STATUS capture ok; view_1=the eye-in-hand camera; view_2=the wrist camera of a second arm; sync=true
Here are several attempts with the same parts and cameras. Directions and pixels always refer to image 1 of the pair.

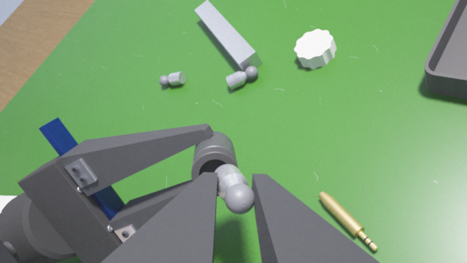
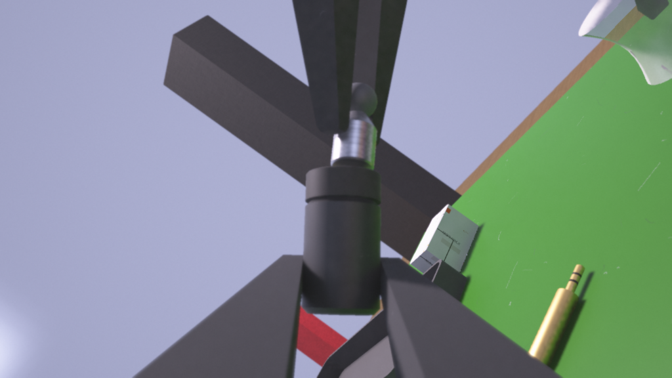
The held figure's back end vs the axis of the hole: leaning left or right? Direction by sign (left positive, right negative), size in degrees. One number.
-10.3
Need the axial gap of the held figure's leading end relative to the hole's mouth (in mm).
3.7 mm

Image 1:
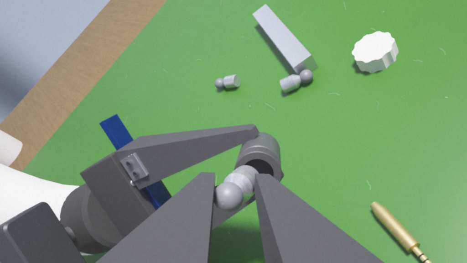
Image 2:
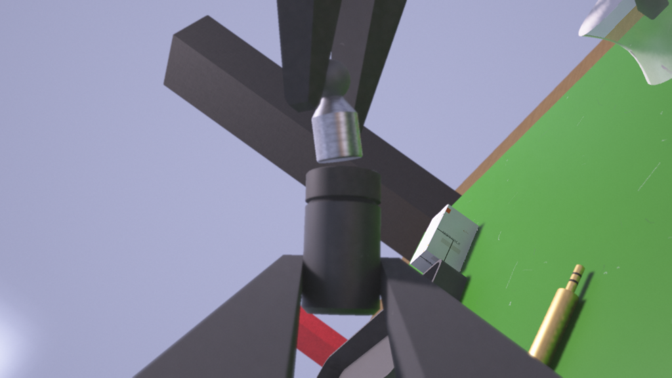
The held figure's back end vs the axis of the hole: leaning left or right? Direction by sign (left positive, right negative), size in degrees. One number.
14.3
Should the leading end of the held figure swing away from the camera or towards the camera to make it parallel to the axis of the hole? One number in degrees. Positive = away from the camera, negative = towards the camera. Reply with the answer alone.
-0.1
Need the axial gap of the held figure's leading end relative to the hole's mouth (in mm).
3.4 mm

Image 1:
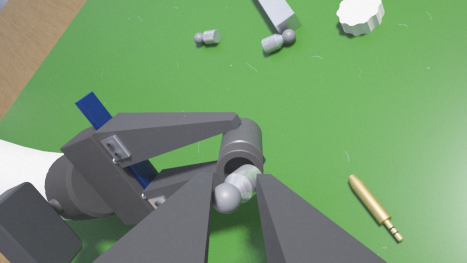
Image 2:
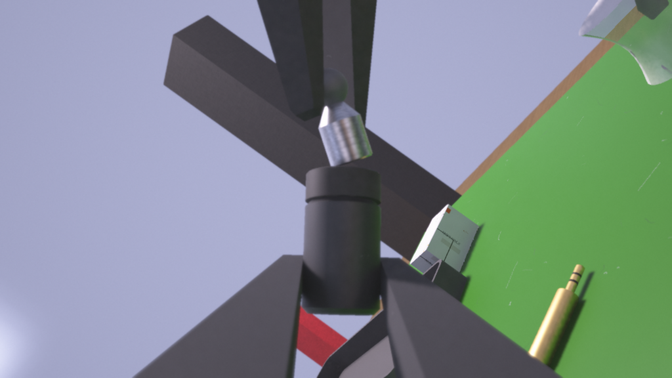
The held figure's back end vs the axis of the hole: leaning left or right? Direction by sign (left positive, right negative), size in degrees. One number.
23.5
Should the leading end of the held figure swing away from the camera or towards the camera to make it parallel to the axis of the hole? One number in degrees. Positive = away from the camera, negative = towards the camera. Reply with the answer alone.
-9.5
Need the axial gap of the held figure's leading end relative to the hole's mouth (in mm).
5.6 mm
